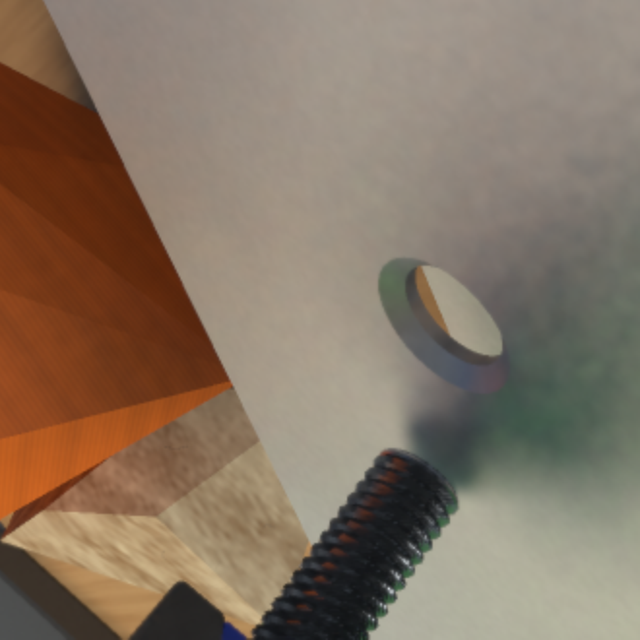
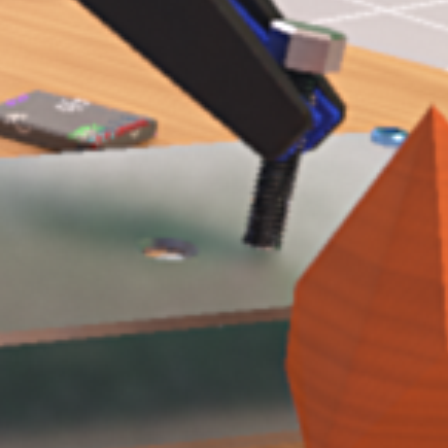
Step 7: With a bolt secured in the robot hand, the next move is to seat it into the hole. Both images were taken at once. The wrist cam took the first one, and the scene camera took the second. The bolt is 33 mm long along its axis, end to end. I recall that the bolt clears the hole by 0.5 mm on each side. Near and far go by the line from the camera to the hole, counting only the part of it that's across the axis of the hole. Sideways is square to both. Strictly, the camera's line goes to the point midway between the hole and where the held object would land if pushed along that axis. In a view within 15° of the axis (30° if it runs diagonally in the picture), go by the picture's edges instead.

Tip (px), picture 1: (420, 478)
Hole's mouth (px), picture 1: (442, 326)
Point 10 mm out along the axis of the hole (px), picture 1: (324, 441)
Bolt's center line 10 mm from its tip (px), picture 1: (327, 611)
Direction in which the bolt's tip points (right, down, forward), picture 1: [0.55, -0.65, 0.53]
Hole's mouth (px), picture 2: (166, 248)
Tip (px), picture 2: (261, 245)
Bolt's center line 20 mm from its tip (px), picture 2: (291, 112)
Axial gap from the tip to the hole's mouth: 1.5 mm
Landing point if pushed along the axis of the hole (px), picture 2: (260, 255)
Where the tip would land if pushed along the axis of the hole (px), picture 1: (436, 461)

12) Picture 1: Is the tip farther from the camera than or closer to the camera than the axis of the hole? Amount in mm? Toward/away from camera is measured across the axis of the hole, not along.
12.3 mm farther

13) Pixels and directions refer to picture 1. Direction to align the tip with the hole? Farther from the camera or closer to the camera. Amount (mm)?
12.3 mm closer

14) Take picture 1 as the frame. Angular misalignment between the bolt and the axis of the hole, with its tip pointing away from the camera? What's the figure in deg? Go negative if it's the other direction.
-4

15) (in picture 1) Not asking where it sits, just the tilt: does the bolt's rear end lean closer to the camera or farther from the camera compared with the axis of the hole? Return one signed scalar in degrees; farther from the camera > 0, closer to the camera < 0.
4

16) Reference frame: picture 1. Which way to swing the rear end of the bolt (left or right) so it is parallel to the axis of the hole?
Left

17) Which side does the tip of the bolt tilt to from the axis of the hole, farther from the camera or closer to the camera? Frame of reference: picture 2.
Closer

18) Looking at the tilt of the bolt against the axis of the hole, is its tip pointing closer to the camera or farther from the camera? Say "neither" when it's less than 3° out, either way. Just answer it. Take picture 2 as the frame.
Closer

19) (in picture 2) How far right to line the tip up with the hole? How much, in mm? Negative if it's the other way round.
-13.4

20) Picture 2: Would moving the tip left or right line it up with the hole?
Left
